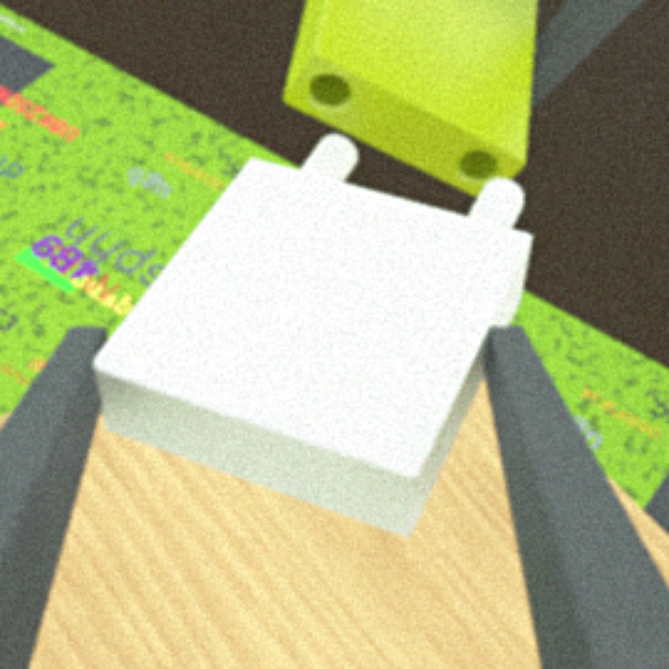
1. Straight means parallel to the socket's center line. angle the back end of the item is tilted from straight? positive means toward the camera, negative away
+8°
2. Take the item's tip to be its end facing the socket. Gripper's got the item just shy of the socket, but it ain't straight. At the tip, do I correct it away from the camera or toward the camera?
Toward
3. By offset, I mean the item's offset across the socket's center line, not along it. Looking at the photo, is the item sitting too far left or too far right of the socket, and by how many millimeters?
Too far right, 3.5 mm
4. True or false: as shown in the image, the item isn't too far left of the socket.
True
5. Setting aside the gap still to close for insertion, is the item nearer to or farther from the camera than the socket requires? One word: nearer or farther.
farther
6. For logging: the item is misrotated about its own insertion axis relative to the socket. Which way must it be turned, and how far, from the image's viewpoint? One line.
clockwise 29 degrees
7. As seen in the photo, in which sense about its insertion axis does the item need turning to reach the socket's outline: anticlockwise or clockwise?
clockwise
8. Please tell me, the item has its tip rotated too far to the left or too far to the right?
Too far to the right.
